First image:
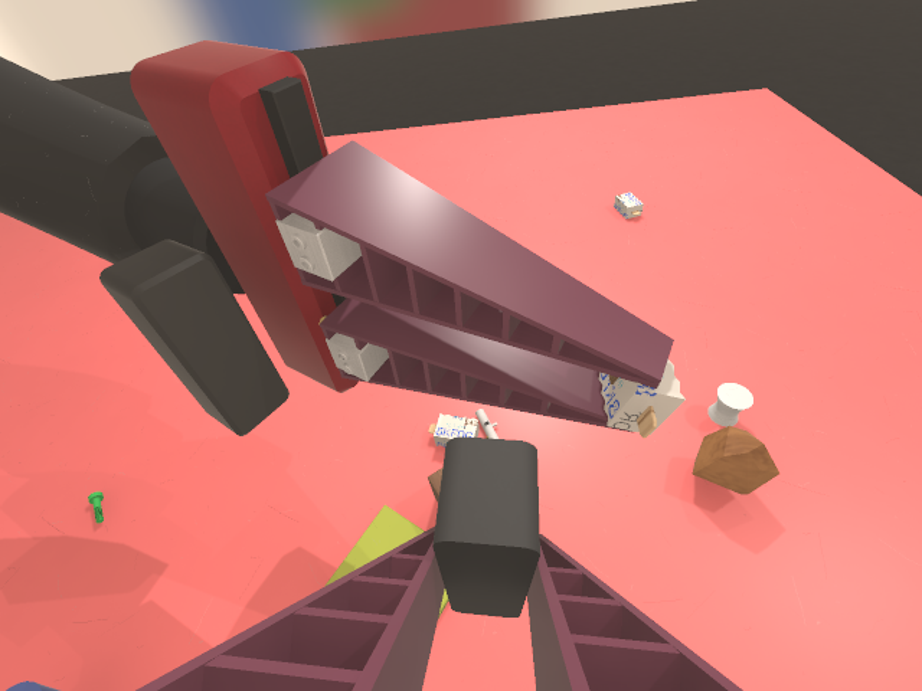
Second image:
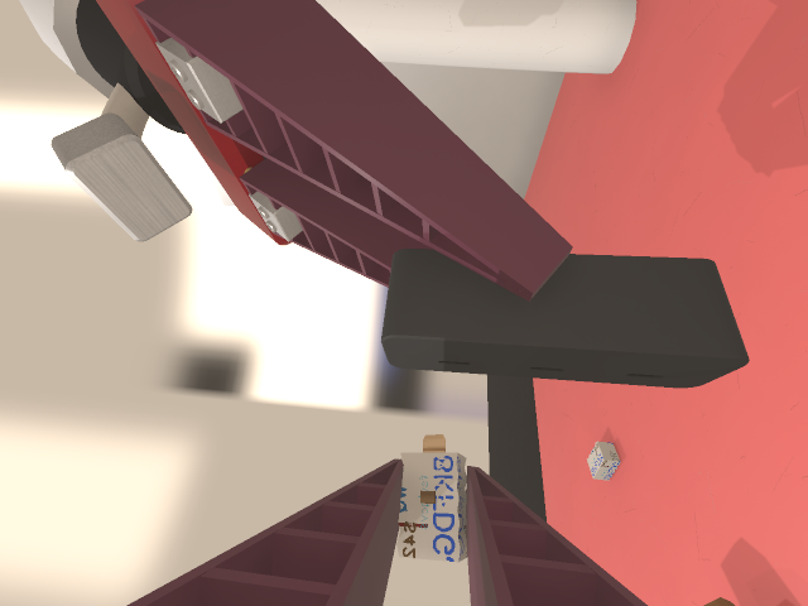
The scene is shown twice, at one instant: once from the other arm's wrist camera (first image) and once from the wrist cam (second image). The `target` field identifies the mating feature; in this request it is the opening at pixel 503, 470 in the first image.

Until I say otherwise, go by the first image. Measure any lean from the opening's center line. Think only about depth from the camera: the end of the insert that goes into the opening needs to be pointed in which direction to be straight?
Away from the camera

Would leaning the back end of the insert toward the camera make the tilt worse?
No

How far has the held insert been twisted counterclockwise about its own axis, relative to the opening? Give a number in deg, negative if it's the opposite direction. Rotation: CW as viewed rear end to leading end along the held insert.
14

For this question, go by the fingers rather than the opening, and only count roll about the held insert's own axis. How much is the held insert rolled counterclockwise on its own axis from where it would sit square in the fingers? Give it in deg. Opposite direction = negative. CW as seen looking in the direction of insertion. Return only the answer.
14

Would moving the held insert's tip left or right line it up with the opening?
Left
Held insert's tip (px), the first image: (649, 432)
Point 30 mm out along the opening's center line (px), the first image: (506, 378)
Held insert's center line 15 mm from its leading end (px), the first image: (638, 388)
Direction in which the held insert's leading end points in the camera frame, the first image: [-0.09, 0.71, -0.70]
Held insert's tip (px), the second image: (434, 434)
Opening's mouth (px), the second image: (454, 363)
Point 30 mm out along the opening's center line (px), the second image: (449, 501)
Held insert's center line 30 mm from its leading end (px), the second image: (434, 546)
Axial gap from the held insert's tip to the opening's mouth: 11 mm
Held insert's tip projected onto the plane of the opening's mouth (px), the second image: (436, 399)
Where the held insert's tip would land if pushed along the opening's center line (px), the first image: (658, 473)
